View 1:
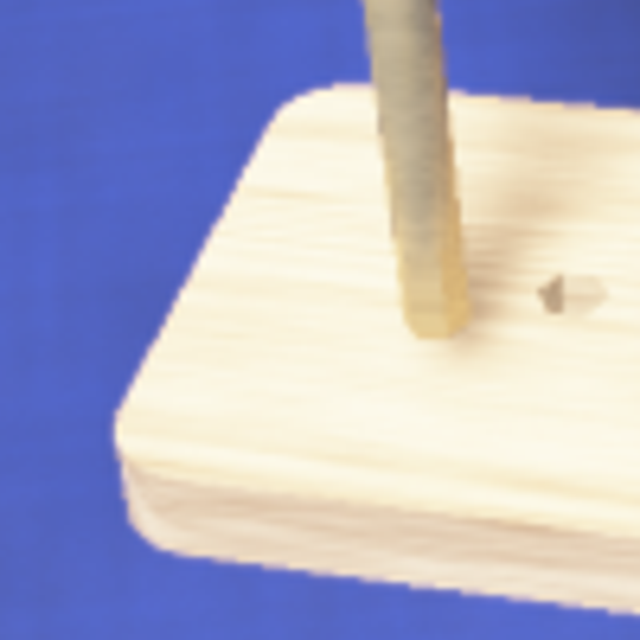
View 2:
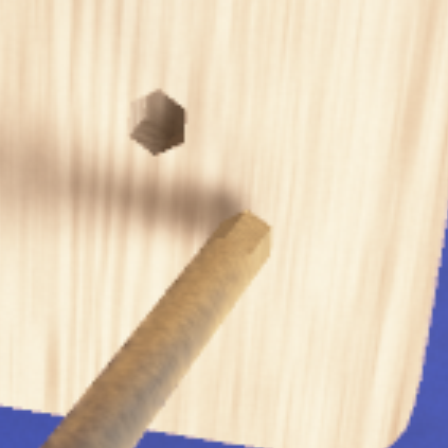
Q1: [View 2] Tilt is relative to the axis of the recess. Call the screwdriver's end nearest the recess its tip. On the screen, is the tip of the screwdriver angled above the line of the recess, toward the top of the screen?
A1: Yes
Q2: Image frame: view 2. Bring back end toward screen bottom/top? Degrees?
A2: Toward screen top, 2.6°
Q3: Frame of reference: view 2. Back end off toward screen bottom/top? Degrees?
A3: Toward screen bottom, 2.6°
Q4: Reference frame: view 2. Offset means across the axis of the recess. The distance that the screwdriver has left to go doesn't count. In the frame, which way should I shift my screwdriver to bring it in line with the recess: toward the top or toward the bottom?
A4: top
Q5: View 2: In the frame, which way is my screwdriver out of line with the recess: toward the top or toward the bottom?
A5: bottom
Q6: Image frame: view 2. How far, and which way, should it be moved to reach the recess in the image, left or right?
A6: 12 mm left
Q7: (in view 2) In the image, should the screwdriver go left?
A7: Yes
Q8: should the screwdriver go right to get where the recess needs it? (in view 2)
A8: no
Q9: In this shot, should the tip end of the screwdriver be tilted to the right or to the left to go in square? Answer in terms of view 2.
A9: It should be tilted to the left.
